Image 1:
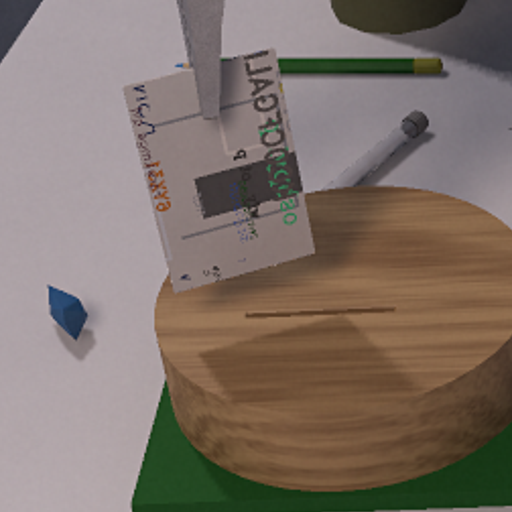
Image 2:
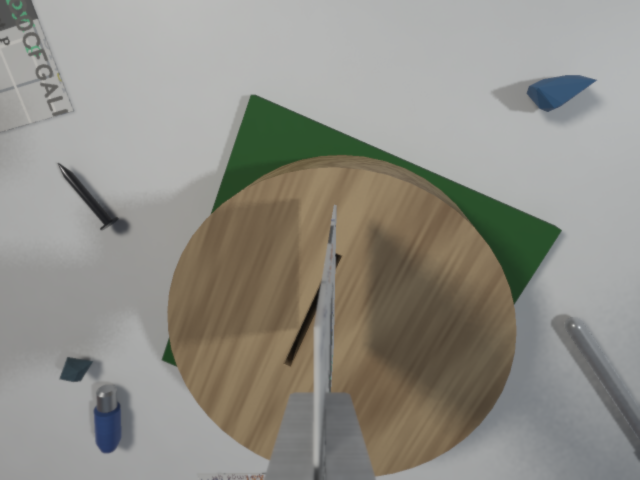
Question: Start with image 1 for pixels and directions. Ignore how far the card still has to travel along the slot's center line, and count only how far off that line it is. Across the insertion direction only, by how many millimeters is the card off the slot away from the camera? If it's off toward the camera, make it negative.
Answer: +6.5 mm
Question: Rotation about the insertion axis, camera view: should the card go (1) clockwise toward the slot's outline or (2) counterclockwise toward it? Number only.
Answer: 1
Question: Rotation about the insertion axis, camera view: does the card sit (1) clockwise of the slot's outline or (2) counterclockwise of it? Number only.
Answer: 2
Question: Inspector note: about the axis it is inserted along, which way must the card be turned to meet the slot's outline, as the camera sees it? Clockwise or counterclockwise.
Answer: clockwise
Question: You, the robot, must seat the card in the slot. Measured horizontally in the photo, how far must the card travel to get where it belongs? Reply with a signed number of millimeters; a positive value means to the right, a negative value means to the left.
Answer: +24.9 mm
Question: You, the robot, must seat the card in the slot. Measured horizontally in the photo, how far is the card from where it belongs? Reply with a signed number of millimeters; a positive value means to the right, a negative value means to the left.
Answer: -24.9 mm
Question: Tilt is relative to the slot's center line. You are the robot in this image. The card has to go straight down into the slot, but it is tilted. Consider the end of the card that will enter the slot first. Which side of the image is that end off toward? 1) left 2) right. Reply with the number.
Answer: 2
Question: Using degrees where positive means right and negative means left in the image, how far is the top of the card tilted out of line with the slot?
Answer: -2°
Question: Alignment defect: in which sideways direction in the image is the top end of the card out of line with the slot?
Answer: Left
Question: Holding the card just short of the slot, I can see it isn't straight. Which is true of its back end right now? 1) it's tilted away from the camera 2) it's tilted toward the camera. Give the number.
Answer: 1
